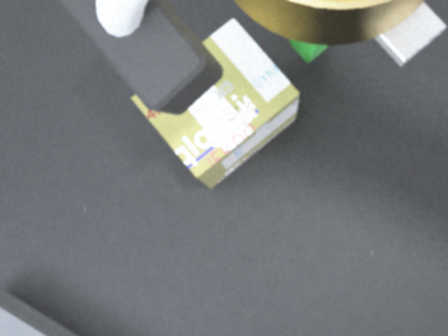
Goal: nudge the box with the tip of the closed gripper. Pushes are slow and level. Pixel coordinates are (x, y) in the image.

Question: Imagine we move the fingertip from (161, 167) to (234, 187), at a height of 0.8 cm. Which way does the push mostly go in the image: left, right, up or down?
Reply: right

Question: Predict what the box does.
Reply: It slides, and turns counterclockwise by about 25° (seen from above).
